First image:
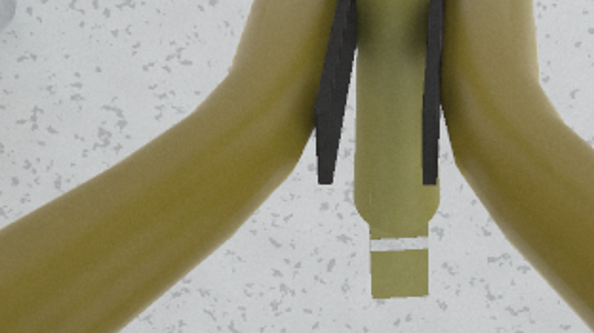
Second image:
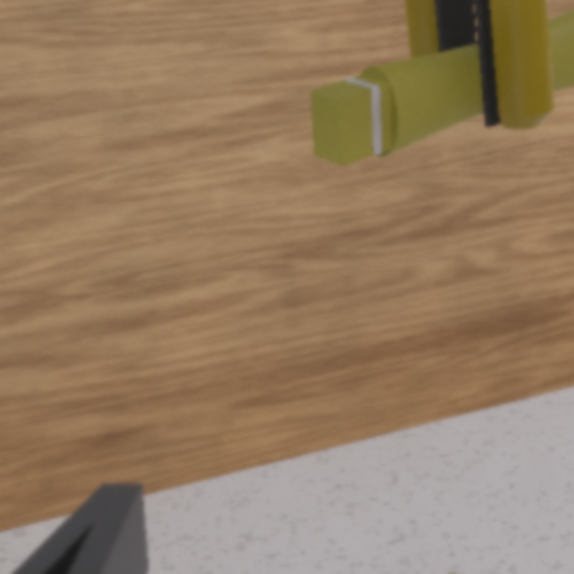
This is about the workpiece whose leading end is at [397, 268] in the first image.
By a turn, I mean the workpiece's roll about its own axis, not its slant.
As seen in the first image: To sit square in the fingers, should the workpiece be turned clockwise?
Yes

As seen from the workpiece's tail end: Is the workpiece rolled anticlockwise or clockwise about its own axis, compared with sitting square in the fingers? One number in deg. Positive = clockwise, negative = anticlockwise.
-6

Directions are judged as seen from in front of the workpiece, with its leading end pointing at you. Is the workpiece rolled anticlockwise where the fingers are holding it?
No
